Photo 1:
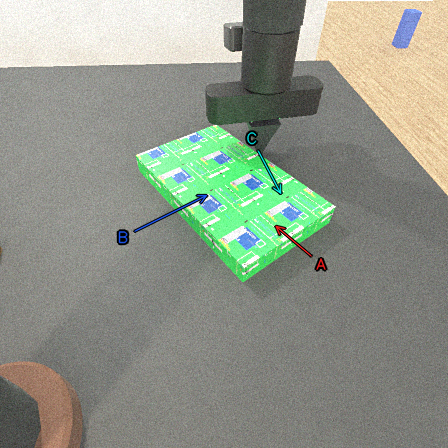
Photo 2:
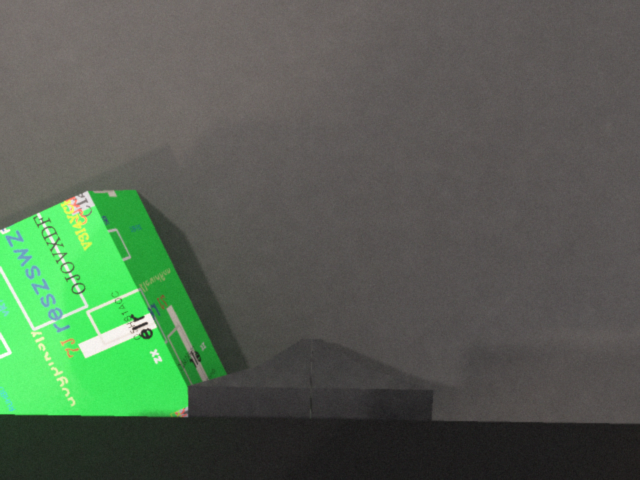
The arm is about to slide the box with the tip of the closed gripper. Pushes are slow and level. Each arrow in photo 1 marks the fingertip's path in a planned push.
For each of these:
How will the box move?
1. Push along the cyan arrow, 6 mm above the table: It slides, and turns clockwise by about 10° (seen from above).
